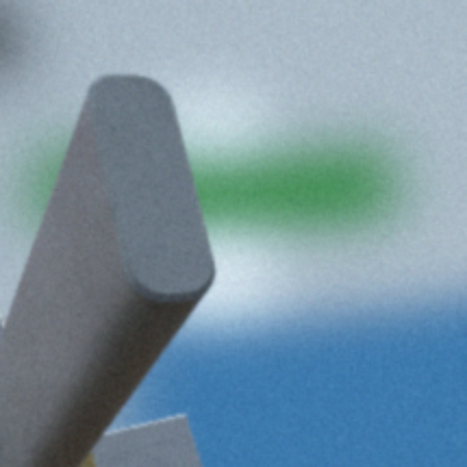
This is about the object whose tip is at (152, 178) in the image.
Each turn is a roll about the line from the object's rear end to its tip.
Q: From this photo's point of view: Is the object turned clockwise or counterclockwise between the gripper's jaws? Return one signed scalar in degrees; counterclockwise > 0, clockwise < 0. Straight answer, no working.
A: -4
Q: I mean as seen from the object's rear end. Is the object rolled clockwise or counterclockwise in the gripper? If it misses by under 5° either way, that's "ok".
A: ok
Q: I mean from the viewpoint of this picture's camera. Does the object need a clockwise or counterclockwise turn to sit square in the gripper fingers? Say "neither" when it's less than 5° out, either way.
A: neither
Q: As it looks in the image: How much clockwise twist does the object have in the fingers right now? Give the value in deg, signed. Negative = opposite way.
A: +4
